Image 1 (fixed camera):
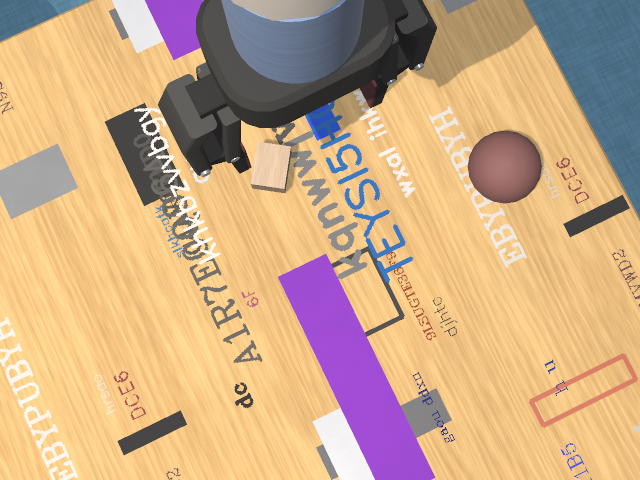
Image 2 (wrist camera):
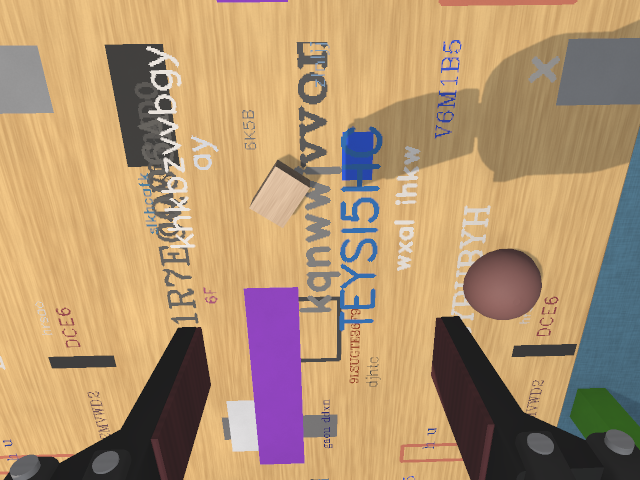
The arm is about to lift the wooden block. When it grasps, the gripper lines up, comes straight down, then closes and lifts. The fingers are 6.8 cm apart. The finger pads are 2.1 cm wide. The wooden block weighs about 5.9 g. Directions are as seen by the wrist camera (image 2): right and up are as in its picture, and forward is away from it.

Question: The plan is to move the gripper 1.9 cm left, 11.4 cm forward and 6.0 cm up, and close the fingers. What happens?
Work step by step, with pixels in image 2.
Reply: Open fingertips: (226, 194) and (346, 190)
Their height above the table: 0.7 cm
Way in: clear.
The fingers overlap it by 1.0 cm from their tips.
Width at the pads: 3.2 cm
Once gripped, the pads press on it head-on.
Weight: about 5.9 g
Center of mass: (280, 193), 0.0 cm horizontally from the middle of where it's gripped
The pads can hold that.
Answer: It's held firmly, and lifts cleanly.

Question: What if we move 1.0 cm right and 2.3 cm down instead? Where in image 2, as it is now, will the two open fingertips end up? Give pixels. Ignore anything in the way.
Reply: (241, 433) and (467, 423)

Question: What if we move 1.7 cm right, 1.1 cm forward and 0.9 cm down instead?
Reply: (269, 374) and (477, 366)
